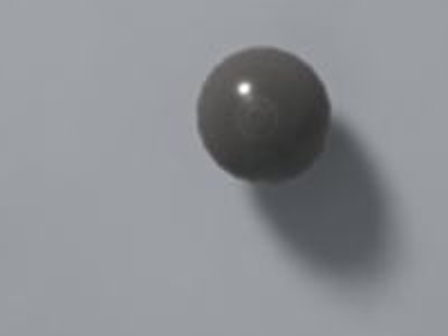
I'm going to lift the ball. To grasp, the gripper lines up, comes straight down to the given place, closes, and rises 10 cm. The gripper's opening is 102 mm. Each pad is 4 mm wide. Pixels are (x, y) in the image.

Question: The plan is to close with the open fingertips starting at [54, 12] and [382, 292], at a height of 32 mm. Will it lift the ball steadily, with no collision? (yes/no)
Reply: no
